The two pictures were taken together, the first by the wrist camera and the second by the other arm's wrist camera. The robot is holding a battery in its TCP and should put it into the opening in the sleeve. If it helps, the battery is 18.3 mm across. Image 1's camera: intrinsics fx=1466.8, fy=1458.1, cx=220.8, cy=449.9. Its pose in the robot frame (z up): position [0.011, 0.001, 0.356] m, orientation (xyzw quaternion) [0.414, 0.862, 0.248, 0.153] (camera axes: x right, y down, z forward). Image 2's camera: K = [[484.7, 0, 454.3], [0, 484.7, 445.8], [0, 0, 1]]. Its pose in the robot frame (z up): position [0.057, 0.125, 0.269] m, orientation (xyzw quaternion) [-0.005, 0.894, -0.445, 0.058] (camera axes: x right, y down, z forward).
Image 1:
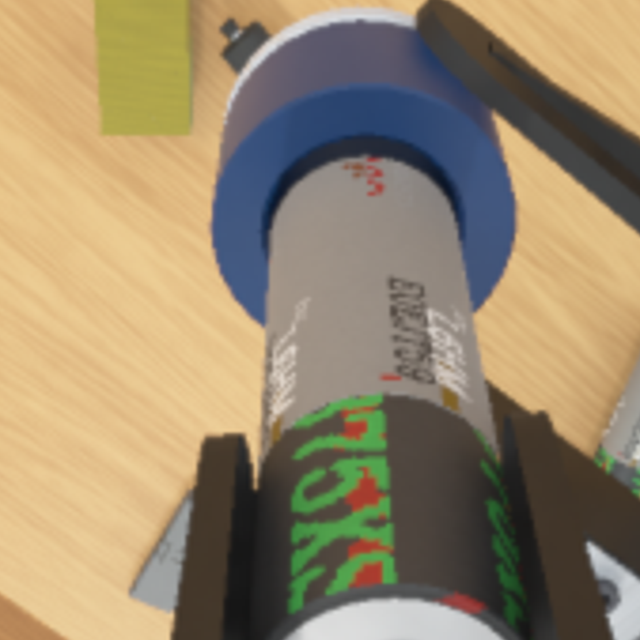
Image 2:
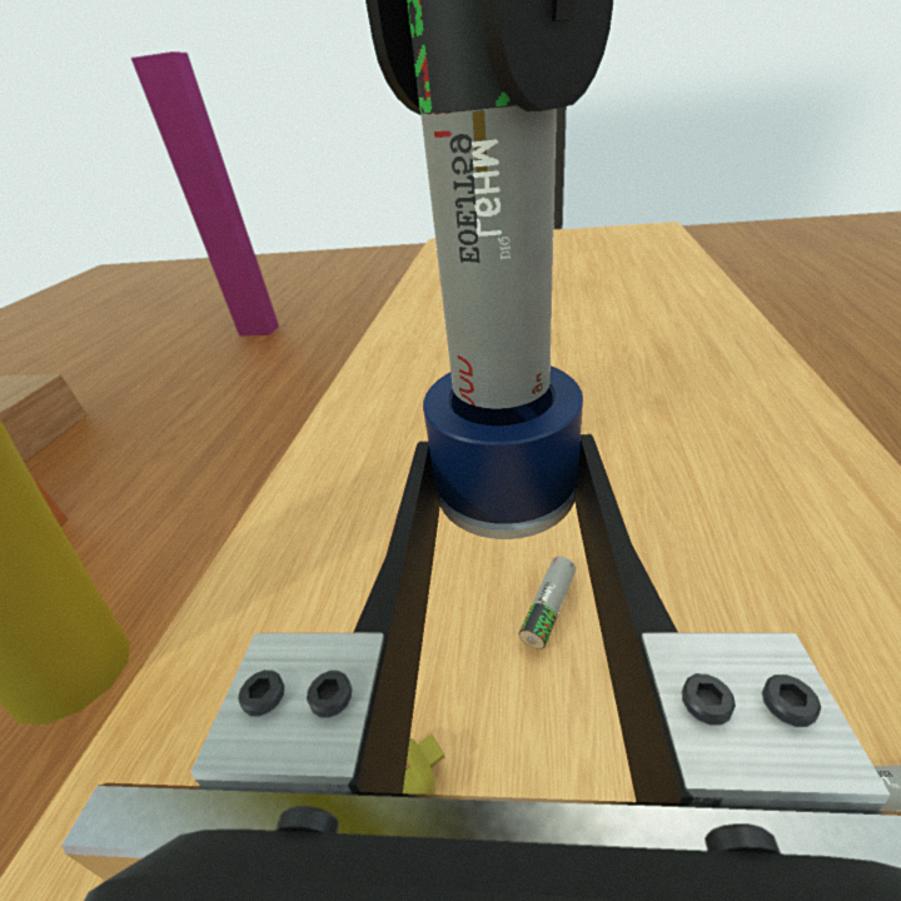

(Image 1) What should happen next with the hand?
It's lined up and straight, so slide it straight in.
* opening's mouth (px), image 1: [362, 230]
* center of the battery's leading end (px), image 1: [363, 242]
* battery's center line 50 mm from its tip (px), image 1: [382, 553]
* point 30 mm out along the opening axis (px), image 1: [372, 386]
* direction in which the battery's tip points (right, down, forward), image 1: [0.05, -0.56, 0.83]
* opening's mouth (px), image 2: [501, 395]
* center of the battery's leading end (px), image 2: [500, 383]
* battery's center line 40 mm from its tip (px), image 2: [489, 133]
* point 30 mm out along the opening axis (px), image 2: [493, 229]
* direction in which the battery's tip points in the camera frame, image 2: [0.10, 0.79, 0.60]
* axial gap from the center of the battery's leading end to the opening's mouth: 2.6 mm
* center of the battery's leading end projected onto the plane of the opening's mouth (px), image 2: [501, 395]
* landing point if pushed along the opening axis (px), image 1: [362, 230]
